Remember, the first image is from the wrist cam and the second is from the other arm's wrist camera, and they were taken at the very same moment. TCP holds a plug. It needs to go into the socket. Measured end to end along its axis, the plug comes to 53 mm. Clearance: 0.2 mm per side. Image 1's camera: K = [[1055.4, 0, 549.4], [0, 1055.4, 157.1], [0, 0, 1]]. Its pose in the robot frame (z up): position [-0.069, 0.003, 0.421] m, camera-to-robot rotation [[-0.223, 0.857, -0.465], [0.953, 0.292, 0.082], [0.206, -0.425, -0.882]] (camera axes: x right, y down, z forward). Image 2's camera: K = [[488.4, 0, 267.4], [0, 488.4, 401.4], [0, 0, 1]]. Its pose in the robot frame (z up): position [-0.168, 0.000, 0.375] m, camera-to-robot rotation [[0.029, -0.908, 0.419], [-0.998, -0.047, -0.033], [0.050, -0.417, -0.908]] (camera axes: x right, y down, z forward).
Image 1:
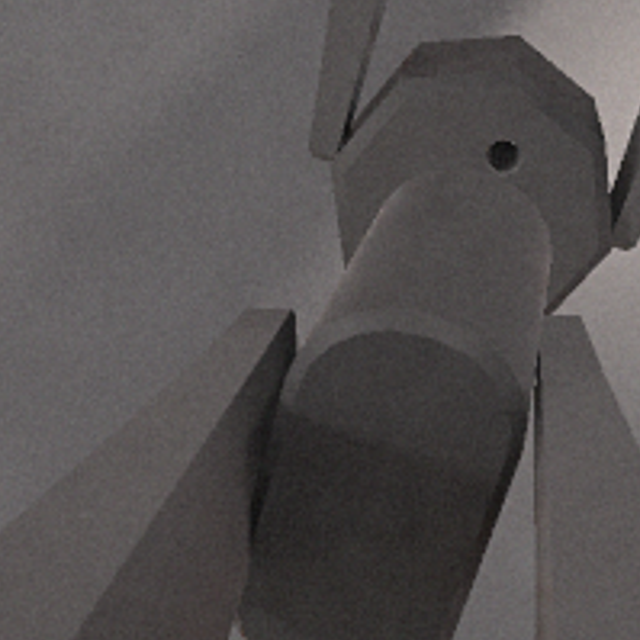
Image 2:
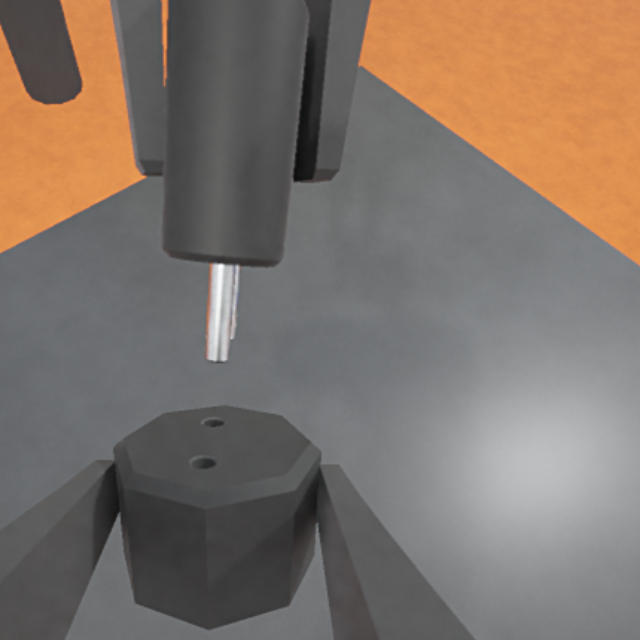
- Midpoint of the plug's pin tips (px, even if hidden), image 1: (458, 261)
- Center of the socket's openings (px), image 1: (484, 215)
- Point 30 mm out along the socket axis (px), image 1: (476, 300)
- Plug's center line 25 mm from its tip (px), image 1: (426, 356)
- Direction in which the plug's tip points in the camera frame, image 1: [0.06, -0.32, 0.95]
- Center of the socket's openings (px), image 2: (208, 440)
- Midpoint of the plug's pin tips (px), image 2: (221, 348)
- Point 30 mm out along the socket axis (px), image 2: (205, 296)
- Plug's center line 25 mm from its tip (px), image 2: (230, 212)
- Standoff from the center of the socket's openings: 0.0200 m
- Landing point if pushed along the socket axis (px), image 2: (222, 440)
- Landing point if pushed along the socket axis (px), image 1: (466, 208)
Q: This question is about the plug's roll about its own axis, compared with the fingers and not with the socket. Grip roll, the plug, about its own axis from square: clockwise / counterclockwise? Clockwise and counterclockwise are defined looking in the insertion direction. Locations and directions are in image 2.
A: Clockwise
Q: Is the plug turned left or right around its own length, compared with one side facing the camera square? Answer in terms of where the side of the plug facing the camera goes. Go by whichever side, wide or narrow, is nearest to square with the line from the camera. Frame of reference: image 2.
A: Left
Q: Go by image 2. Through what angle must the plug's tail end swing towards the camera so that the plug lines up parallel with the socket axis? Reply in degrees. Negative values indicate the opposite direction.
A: 2
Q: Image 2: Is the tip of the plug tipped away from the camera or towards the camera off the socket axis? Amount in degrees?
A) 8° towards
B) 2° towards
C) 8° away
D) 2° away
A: B
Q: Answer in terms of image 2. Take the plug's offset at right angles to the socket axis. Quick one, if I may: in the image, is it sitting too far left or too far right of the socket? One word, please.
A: right
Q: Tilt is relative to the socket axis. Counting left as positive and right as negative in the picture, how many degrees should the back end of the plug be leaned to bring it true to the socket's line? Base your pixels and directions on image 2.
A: 4°
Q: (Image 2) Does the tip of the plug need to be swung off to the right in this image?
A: Yes.
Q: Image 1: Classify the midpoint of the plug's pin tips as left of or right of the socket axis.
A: Left
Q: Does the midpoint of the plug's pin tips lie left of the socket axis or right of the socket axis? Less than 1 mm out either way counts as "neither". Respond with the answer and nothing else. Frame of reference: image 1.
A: Left
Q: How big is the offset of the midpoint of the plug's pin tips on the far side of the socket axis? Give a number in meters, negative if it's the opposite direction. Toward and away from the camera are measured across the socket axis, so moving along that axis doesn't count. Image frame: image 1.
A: -0.0007
